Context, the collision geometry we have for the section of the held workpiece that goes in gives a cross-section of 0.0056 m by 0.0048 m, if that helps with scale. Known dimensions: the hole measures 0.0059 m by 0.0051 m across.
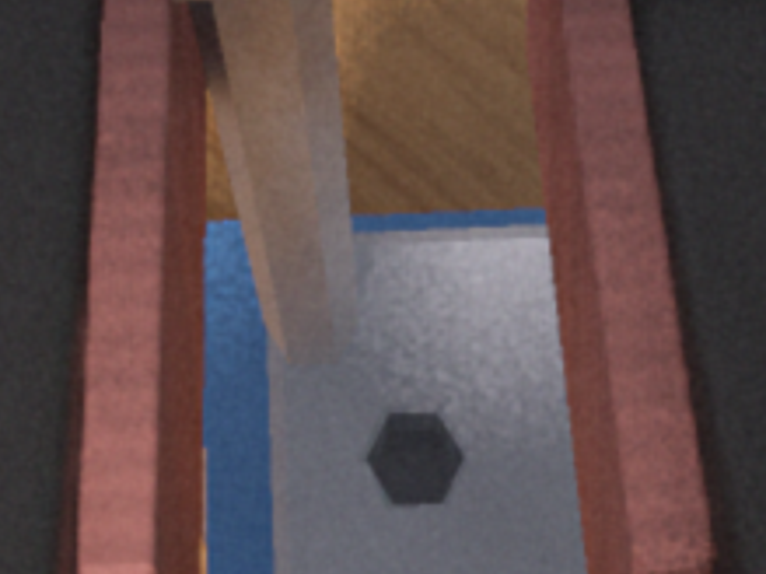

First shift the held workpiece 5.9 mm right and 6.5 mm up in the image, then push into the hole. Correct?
No. That move goes the wrong way. Shift the held workpiece 5.9 mm right and 6.5 mm down in the image. Then slide it straight in.

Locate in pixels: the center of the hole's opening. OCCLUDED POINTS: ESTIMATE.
[415, 457]

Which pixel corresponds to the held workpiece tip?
[312, 322]

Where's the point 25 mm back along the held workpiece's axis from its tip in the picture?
[296, 223]

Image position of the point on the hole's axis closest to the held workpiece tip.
[415, 440]

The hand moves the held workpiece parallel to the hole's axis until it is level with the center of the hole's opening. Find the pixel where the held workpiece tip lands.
[315, 342]
